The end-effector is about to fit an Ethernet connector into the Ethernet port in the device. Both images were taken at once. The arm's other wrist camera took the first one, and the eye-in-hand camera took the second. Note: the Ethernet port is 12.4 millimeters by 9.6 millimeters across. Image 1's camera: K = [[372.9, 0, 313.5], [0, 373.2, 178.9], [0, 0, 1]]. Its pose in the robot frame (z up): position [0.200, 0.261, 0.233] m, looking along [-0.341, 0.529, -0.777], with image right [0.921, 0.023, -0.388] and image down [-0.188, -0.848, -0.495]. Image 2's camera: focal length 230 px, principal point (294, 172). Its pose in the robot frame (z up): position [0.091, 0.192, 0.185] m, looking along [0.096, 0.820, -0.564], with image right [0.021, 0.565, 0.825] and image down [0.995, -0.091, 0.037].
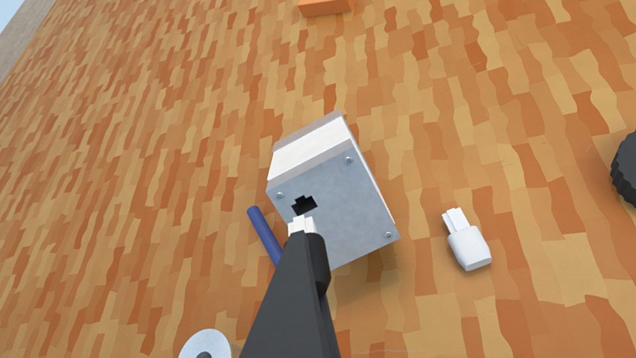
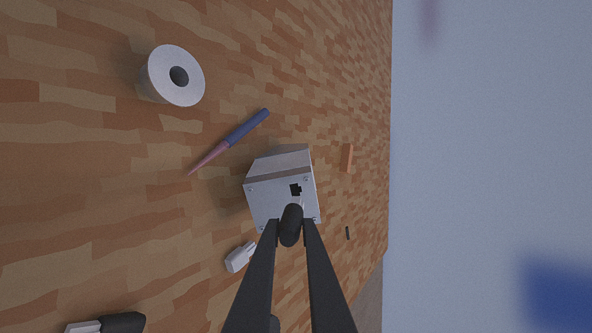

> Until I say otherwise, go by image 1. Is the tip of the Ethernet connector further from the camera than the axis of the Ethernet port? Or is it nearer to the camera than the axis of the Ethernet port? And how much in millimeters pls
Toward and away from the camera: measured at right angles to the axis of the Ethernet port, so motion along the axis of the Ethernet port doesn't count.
2 mm nearer
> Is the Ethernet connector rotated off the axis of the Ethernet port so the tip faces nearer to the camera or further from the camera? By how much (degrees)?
7.3° nearer
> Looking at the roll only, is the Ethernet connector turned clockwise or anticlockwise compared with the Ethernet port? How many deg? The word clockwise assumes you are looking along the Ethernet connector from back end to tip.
10.9° clockwise
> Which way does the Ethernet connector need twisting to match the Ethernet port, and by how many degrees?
Counterclockwise, 10.9°
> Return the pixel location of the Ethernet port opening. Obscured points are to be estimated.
(304, 206)
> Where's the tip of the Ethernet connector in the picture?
(301, 225)
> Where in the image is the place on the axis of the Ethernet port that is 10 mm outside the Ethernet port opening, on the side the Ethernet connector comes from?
(304, 214)
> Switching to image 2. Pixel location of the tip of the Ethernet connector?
(297, 202)
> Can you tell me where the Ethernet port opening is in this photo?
(294, 190)
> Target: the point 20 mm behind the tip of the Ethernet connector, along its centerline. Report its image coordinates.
(292, 217)
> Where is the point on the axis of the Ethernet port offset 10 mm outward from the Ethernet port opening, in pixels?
(294, 195)
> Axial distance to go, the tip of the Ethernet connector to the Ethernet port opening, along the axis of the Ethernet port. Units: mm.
24 mm
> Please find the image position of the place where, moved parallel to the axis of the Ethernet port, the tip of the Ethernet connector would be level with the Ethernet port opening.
(296, 189)
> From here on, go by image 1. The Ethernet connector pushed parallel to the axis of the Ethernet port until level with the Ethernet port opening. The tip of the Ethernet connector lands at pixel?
(302, 203)
